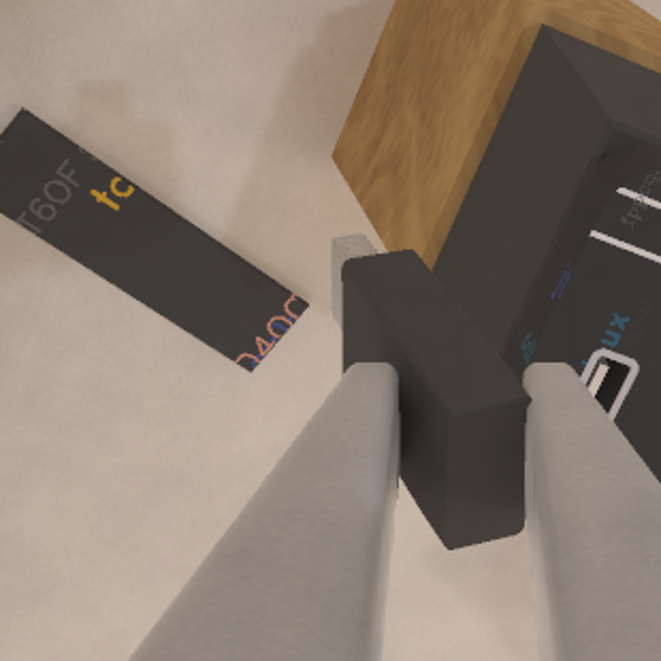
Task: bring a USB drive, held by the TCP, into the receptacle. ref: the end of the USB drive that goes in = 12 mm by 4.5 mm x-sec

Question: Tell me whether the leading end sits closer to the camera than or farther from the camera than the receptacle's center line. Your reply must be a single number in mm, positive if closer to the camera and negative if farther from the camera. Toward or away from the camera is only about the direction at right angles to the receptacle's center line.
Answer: +29
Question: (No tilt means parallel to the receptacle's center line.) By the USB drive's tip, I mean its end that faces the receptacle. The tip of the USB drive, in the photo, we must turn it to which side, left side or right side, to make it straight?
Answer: right
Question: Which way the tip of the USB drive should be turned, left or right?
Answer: It should be turned to the right.
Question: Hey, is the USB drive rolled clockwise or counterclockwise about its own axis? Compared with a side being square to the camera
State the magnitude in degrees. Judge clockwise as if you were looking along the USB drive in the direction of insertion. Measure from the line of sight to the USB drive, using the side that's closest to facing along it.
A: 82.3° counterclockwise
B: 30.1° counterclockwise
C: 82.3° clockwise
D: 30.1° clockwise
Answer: D
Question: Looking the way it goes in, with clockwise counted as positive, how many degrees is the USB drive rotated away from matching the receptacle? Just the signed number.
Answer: -23.2
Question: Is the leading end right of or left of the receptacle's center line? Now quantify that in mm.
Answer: Left, 29 mm
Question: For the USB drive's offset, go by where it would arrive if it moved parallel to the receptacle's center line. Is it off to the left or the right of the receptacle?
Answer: left
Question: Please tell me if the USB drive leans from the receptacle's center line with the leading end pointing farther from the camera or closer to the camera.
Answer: Closer
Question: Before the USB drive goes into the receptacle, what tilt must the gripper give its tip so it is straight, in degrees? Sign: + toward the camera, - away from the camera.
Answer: -11.9°
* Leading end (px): (347, 274)
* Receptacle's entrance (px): (597, 398)
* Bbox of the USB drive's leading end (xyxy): [330, 231, 363, 316]
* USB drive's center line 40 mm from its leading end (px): (461, 437)
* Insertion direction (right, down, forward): [-0.09, -0.38, 0.92]
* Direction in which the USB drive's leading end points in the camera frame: [-0.38, -0.47, 0.80]
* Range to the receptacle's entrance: 21.0 cm
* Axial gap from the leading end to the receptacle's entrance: 3 mm
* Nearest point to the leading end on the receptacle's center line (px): (600, 407)
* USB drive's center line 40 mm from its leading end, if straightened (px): (354, 406)
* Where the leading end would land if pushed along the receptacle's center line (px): (346, 267)
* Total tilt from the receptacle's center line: 19.0°
